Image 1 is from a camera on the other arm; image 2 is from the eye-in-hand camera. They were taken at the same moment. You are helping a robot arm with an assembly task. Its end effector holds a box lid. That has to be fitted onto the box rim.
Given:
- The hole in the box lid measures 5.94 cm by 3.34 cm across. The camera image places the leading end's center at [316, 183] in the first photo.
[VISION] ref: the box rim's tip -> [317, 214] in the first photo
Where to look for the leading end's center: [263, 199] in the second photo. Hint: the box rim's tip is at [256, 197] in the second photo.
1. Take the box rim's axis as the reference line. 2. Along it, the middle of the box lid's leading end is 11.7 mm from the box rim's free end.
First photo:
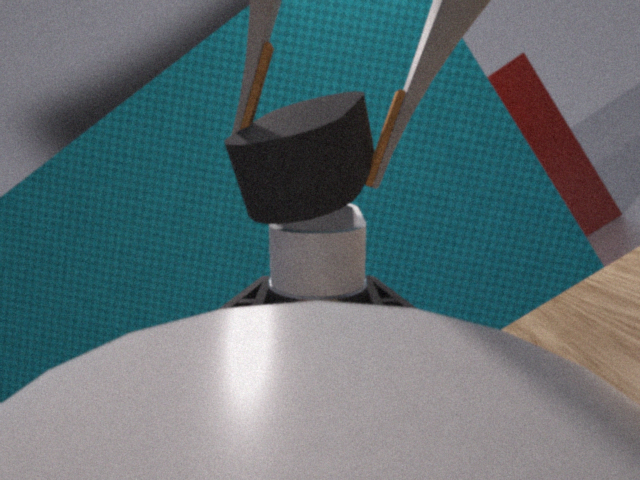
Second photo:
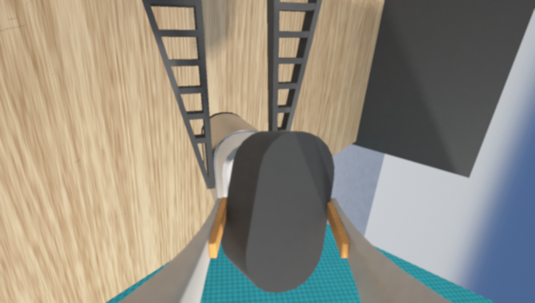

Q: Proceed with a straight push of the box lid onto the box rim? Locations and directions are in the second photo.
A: Not yet. Tilt the box lid's back end 13 degrees left and 11 degrees down in the image, pivoting on its leading end. Roll it 18 degrees counterclockwise, as seen from its back end. Shift the box lid 5 mm down in the image. Then slide it straight on.
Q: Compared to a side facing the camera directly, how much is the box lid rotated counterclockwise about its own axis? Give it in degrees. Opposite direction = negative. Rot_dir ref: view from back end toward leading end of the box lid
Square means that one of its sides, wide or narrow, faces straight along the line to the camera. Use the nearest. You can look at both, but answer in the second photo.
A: 15
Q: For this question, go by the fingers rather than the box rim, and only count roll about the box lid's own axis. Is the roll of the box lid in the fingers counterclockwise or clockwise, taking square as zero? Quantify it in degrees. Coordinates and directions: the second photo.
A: Clockwise, 11 degrees
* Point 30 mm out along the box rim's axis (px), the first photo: [317, 128]
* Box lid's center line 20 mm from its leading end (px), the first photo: [302, 125]
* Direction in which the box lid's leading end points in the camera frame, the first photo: [0.23, 0.88, 0.42]
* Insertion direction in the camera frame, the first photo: [0.00, 0.97, 0.25]
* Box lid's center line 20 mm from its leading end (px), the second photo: [288, 209]
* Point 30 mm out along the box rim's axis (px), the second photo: [276, 228]
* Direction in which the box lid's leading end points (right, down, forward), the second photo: [-0.52, -0.06, 0.85]
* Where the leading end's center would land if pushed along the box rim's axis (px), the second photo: [255, 189]
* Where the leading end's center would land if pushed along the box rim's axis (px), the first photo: [317, 217]
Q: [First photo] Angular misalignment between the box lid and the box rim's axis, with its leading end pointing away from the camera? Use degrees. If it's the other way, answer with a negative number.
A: 11
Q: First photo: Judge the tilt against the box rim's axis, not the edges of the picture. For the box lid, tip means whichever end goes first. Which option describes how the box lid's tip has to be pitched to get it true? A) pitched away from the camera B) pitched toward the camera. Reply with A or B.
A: B
